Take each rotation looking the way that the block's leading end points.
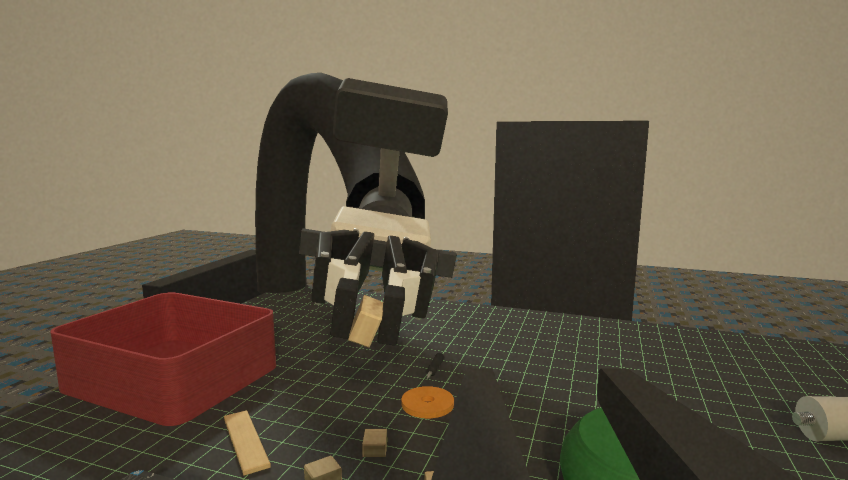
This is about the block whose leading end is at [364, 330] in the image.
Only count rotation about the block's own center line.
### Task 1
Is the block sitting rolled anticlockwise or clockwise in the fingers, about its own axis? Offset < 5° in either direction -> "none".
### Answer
Anticlockwise
